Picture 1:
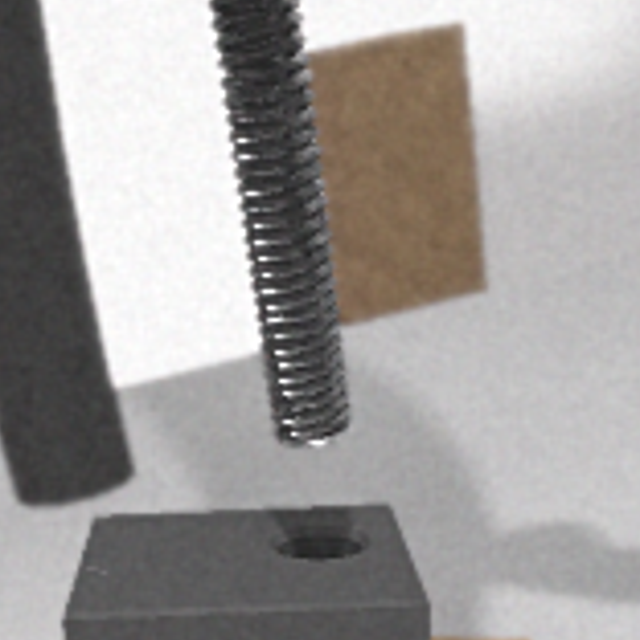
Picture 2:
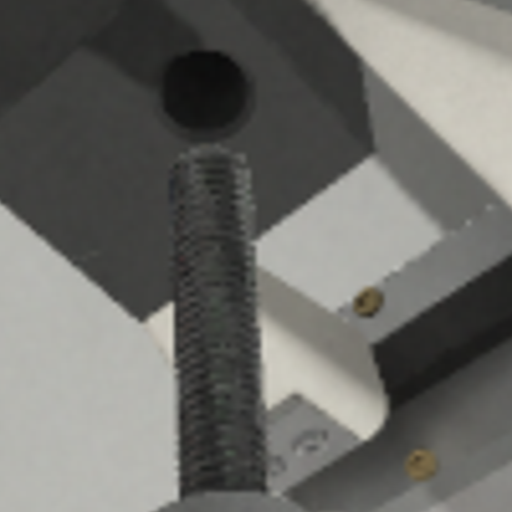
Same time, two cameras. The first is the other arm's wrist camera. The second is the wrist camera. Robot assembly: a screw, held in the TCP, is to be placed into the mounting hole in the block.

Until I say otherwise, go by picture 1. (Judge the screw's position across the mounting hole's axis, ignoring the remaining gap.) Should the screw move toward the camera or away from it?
away

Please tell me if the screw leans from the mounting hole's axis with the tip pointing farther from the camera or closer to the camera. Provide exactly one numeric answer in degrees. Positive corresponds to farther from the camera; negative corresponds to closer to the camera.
10

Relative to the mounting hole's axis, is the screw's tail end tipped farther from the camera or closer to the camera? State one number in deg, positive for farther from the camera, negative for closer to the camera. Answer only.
-10

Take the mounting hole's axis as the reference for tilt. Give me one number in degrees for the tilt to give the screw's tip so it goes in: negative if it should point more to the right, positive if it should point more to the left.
+7°

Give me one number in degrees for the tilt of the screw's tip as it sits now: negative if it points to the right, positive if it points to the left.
-7°
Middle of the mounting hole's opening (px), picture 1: [319, 541]
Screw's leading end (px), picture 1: [313, 431]
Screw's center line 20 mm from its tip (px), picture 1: [283, 216]
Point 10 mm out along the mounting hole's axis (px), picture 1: [319, 445]
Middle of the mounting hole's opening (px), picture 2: [203, 96]
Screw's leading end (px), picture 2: [209, 174]
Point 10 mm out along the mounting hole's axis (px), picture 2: [205, 152]
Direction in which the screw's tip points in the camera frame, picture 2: [-0.03, -0.88, 0.47]
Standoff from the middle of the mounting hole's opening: 12 mm
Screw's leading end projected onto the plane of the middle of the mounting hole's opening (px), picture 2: [207, 108]
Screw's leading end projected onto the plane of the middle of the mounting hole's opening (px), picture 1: [314, 546]

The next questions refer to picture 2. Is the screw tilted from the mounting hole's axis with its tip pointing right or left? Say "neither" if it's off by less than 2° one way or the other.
neither

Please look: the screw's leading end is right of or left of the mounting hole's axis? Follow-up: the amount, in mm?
0 mm
